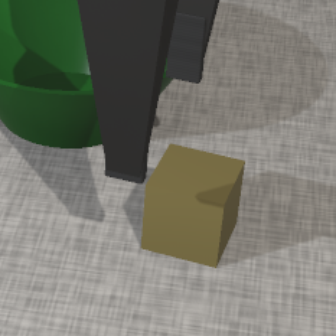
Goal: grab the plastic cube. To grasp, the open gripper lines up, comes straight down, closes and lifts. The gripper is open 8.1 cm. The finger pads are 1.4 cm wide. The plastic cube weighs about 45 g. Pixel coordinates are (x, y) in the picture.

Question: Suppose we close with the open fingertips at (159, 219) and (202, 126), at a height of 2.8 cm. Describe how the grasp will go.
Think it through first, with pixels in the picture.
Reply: Way in: clear.
The fingers overlap it by 0.9 cm from their tips.
Width at the pads: 3.7 cm
Once gripped, the pads press on it head-on.
Weight: about 45 g
Center of mass: (192, 204), 0.9 cm horizontally from the middle of where it's gripped
The pads can hold that.
Answer: It's held firmly, and lifts cleanly.
